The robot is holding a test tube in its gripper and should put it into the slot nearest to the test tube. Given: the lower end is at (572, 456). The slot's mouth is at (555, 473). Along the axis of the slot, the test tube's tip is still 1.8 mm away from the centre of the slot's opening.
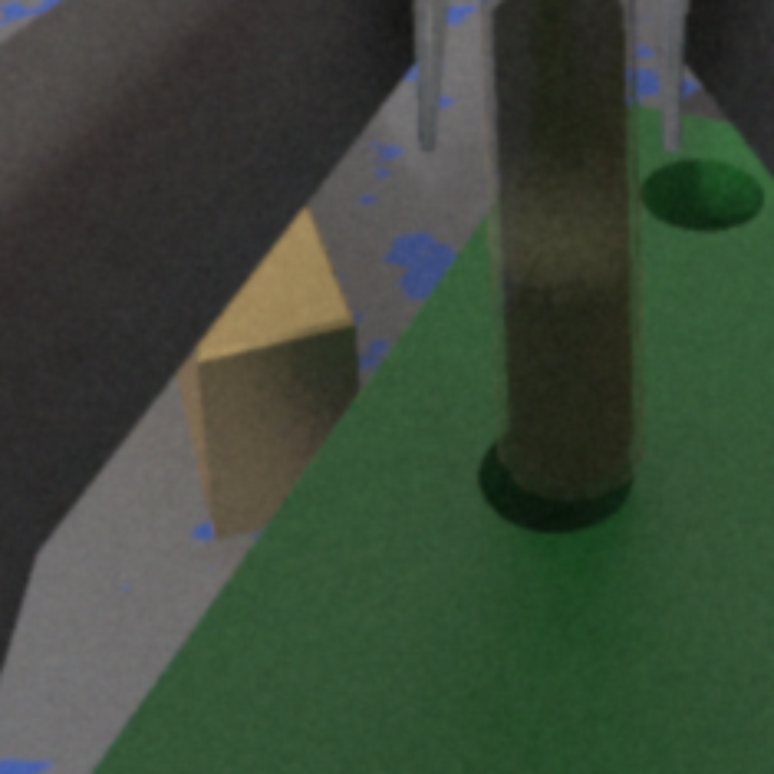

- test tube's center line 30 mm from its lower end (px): (560, 83)
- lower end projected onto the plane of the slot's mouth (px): (572, 475)
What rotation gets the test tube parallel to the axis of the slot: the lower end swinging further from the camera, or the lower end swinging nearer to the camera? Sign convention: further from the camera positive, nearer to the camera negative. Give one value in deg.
6
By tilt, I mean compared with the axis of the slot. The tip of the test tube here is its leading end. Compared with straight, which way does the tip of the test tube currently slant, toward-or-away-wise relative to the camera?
Toward the camera
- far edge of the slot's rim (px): (555, 418)
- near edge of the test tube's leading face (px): (572, 500)
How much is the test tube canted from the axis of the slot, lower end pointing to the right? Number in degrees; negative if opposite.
1
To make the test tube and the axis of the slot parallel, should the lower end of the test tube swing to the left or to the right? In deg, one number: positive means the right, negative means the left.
-1
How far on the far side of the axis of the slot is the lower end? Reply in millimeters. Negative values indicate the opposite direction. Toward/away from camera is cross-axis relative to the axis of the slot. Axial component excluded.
0
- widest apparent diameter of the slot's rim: 156 px
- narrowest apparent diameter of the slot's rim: 114 px
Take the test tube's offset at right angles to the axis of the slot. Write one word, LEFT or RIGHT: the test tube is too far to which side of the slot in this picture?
RIGHT
